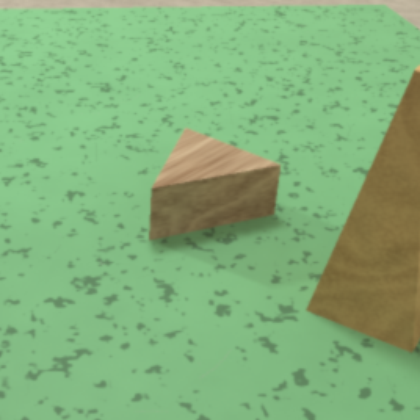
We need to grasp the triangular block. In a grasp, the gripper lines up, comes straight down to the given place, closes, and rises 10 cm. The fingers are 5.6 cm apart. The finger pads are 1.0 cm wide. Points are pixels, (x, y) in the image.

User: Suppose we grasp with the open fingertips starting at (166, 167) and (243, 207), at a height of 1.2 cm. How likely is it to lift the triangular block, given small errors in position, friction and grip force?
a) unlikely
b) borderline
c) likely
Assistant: b
